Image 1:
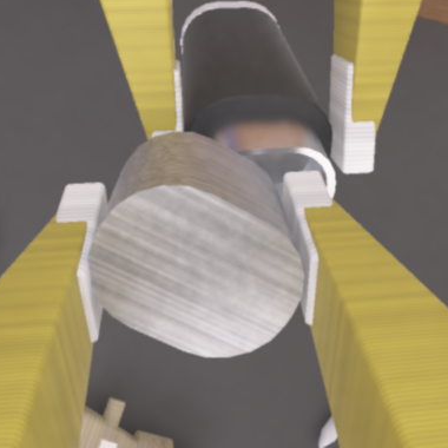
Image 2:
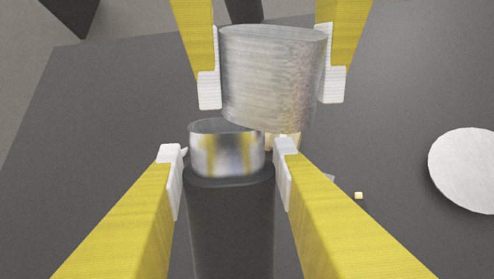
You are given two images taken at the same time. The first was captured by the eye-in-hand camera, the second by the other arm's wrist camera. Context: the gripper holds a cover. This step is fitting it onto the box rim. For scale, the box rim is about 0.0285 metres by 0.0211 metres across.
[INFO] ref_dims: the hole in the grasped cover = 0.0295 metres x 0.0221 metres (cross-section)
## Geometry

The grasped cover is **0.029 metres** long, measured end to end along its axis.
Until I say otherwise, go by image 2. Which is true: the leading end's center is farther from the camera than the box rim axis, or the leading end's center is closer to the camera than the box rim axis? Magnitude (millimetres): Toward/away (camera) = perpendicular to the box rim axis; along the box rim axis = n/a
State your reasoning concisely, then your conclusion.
Image 2: leading end at x=267, y=113, box rim at x=226, y=124
Image 1: leading end at x=199, y=203, box rim at x=269, y=191
Let g be the gap along the axis, d the offset away from image 2's camera, and s the offset to the right in image 2
s ≈ 15.2 mm
In image 2 it looks 3.1 mm out along the axis: 0.96 g + 0.29 d - 0.02 s = 3.1
In image 1 it looks -1.2 mm out along the axis: 0.58 g + 0.78 d - 0.26 s = -1.2
Solving: g = 3.2 mm, d = 1.1 mm
Answer: farther, 1.1 mm

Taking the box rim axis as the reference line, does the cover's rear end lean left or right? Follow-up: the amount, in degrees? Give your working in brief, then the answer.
Leading end at x=267, y=113
20 mm back along its center line: x=270, y=59
If it were straight, that would be at x=266, y=57
The difference has a component of 2.9 px right
At about 2.96 px/mm, that's 2.9 / 2.96 = 1.0 mm
Its rear end leans asin(1.0 / 20) = 3° that way, so its leading end points left
Answer: right, 3°

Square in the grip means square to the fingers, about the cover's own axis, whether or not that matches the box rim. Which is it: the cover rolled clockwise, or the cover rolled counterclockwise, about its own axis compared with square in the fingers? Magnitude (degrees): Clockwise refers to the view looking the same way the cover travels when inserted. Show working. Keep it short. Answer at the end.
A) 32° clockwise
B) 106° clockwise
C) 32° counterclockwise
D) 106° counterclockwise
Across its leading end, its midline runs from x=227, y=104 to x=312, y=124
Square in the fingers, that would run from x=220, y=114 to x=311, y=112
So it's rolled about 32° clockwise
Answer: A

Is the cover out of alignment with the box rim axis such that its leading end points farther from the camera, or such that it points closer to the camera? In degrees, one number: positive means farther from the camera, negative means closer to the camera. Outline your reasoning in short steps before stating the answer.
If it were straight, the cover would be seen about 75° from end-on
It's seen about 64° from end-on
Its rear end leans 75 - 64 = 11° closer to the camera, so its leading end points farther from the camera
Answer: 11

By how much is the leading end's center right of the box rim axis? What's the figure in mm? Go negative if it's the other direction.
15.2

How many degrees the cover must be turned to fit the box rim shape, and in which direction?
32° counterclockwise

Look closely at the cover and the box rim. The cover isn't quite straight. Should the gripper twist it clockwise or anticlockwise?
anticlockwise
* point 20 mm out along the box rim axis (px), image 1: x=285, y=252
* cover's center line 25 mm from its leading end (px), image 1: x=198, y=265
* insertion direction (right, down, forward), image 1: [-0.10, -0.52, 0.85]
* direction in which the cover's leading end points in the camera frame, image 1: [-0.06, -0.34, 0.94]
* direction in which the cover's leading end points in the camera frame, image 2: [-0.02, 0.85, 0.52]
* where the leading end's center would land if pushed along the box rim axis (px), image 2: x=267, y=122
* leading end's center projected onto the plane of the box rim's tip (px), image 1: x=198, y=193

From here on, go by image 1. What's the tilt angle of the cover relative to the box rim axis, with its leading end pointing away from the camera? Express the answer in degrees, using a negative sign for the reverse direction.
12

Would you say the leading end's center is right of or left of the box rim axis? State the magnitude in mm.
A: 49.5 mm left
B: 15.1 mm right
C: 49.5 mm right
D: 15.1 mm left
D
